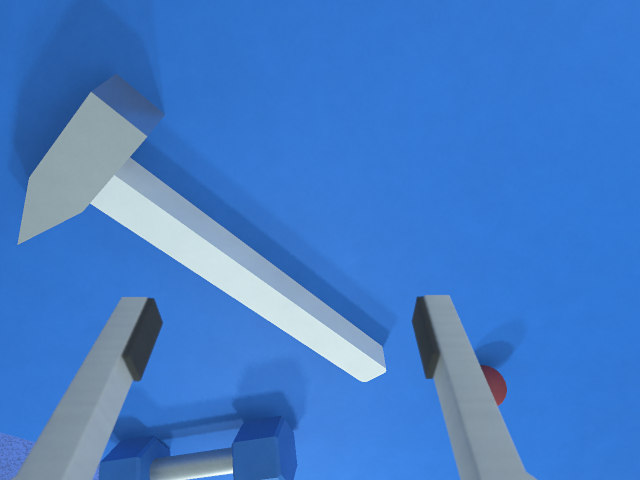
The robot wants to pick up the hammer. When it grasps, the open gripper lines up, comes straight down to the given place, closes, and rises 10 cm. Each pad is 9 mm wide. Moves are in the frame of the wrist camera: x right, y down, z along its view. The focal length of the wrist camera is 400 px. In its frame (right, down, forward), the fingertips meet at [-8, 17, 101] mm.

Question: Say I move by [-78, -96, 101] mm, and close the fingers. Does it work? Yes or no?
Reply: No
